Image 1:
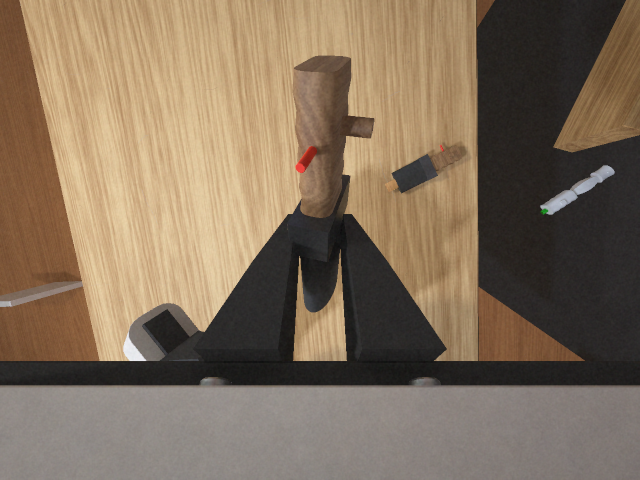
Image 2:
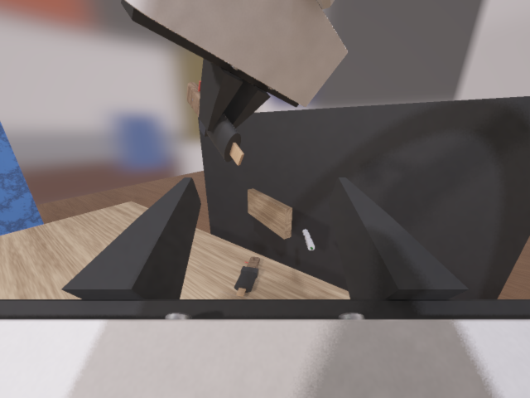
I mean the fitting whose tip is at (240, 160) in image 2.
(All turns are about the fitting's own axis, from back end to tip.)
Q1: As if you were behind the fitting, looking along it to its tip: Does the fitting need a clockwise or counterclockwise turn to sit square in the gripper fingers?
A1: counterclockwise
